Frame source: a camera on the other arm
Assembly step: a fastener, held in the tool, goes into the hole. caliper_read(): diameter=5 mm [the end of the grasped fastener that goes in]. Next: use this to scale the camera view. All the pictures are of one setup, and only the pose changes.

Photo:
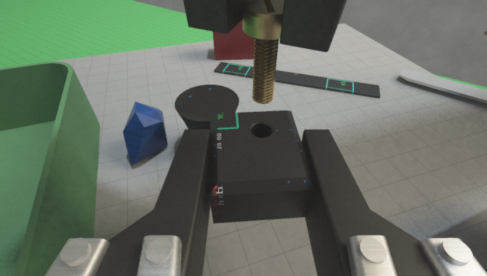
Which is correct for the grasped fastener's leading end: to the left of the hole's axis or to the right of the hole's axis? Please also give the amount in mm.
Left, 0.3 mm
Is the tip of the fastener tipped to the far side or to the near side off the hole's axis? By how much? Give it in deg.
0°
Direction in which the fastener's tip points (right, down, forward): [-0.01, 0.70, 0.71]

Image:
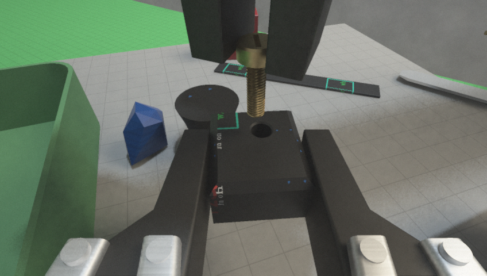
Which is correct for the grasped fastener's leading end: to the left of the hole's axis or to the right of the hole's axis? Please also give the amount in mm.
Left, 1.9 mm
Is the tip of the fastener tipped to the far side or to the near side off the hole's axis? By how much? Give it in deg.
Near side, 1°
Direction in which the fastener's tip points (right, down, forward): [0.02, 0.71, 0.70]

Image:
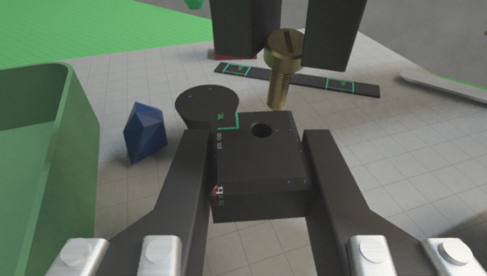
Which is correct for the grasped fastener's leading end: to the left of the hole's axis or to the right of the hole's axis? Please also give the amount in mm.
Right, 3.2 mm
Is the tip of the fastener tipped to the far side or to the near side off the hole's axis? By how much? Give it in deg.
Far side, 14°
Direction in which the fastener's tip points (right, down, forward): [-0.03, 0.51, 0.86]

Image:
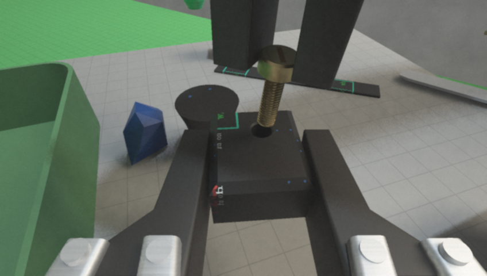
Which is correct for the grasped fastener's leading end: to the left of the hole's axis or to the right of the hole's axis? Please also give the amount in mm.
Right, 1.1 mm
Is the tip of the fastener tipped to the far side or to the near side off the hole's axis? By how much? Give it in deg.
Far side, 2°
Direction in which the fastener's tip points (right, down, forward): [-0.10, 0.67, 0.73]

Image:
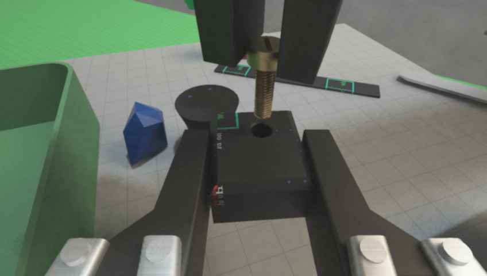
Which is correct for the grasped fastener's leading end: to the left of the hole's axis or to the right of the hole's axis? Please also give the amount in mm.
0.0 mm
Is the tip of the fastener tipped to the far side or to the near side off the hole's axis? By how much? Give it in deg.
0°
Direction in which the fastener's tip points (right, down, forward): [-0.01, 0.70, 0.71]

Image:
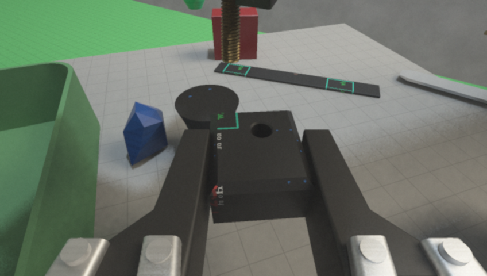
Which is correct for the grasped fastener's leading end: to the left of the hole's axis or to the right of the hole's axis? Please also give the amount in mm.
Left, 9.1 mm
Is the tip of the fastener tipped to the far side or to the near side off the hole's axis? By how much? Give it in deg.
Near side, 9°
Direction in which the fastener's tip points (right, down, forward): [-0.03, 0.81, 0.58]

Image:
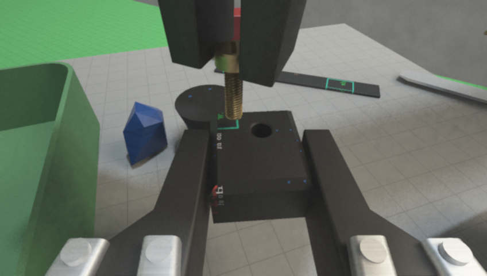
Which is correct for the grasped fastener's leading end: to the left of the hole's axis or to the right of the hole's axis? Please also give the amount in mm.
Left, 8.2 mm
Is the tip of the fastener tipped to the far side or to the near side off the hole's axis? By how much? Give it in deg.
Near side, 2°
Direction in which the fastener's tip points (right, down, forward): [-0.02, 0.73, 0.68]
